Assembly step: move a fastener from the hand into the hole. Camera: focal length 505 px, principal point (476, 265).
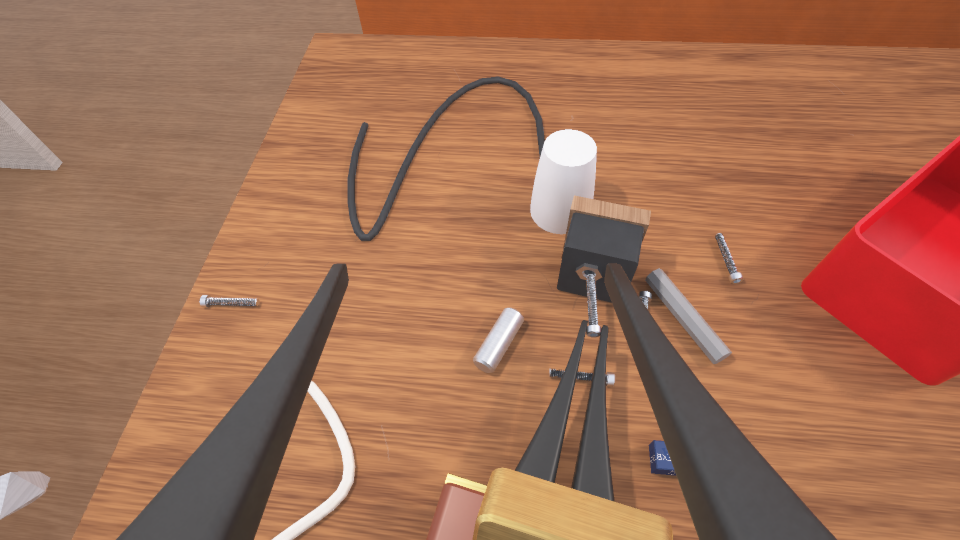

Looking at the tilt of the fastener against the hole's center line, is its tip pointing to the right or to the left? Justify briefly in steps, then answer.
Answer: Tip at (590, 276)
30 mm back along its center line: (592, 317)
If it were straight, that would be at (582, 314)
The difference has a component of 11.0 px to the right
At about 1.62 px/mm, that's 11.0 / 1.62 = 6.8 mm
Its rear end leans asin(6.8 / 30) = 13° that way, so its tip points to the left
Answer: Left
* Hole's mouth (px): (588, 274)
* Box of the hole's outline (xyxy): [583, 271, 594, 277]
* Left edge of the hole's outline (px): (583, 273)
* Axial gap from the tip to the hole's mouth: 3.3 mm
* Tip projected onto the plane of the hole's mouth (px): (591, 272)
